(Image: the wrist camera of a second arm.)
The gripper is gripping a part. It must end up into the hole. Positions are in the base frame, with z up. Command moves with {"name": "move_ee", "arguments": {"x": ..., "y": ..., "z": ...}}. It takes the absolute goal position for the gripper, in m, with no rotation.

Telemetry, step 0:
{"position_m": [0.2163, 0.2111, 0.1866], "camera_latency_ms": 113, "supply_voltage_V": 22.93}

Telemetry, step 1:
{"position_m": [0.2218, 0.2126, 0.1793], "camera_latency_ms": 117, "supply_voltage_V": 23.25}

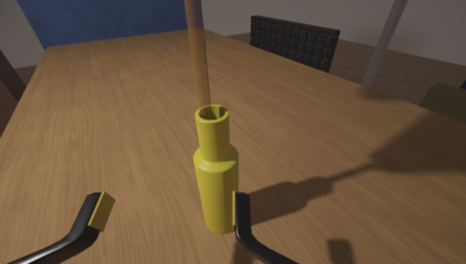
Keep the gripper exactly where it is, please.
{"name": "move_ee", "arguments": {"x": 0.2218, "y": 0.2126, "z": 0.1793}}
